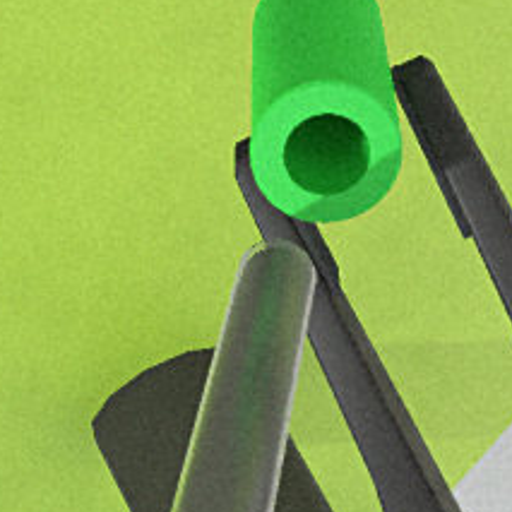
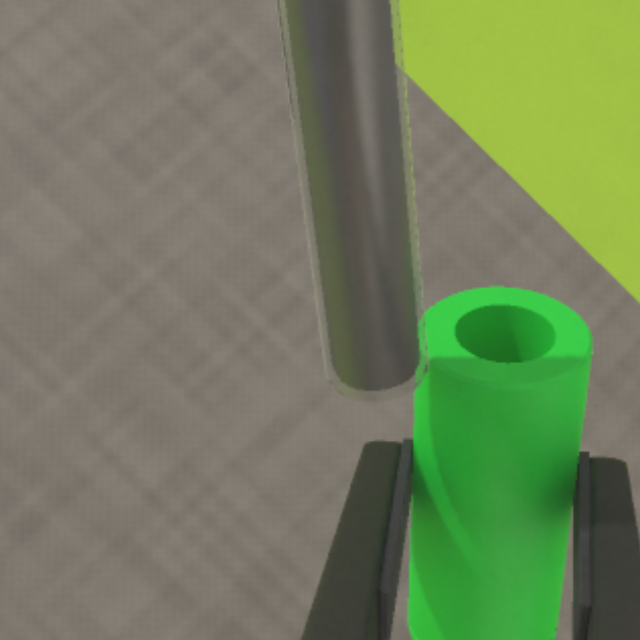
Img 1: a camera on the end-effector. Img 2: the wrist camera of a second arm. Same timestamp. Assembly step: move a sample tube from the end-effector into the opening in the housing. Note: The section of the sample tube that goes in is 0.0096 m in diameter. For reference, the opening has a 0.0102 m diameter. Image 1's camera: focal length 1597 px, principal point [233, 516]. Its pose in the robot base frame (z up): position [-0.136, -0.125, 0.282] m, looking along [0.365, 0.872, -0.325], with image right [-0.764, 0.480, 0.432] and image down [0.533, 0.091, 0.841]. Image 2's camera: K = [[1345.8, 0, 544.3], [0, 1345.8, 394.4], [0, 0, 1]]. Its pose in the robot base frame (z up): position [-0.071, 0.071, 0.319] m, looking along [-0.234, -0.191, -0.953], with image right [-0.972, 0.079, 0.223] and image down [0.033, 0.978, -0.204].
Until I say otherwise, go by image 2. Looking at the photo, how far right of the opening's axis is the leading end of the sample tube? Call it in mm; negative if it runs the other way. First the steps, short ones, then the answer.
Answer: Leading end at [377, 375], opening at [505, 333]
Gap along the axis ≈ 1.2 mm
Pushed straight in, it lands at [377, 386]
Its miss has a component of 124.8 px left
Scale that way ≈ 10.35 px/mm
Offset = 124.8 / 10.35 = 12.1 mm
So: -12.1

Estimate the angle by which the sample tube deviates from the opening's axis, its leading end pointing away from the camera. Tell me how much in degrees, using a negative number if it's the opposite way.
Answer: -3

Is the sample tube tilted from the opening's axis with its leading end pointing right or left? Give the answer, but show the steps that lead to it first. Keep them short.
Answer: Leading end at [377, 375]
30 mm back along its center line: [344, 65]
If it were straight, that would be at [380, 74]
The difference has a component of 37.4 px left
At about 12.59 px/mm, that's 37.4 / 12.59 = 3.0 mm
Its tail end leans asin(3.0 / 30) = 6° that way, so its leading end points right
So: right

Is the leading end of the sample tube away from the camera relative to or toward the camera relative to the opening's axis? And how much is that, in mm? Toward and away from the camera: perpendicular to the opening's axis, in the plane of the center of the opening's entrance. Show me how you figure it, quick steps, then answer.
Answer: Image 2: leading end at [377, 375], opening at [505, 333]
Image 1: leading end at [277, 271], opening at [326, 155]
Let g be the gap along the axis, d the offset away from image 2's camera, and s the offset to the right in image 2
s ≈ -12.1 mm
In image 2 it looks -4.9 mm out along the axis: 0.82 g + 0.57 d + 0.03 s = -4.9
In image 1 it looks 13.2 mm out along the axis: 0.4 g - 0.83 d - 0.37 s = 13.2
Solving: g = 1.3 mm, d = -9.9 mm
So: toward, 9.9 mm
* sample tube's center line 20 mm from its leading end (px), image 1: [258, 356]
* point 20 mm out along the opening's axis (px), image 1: [332, 232]
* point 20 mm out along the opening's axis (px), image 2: [519, 152]
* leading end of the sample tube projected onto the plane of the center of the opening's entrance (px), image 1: [277, 266]
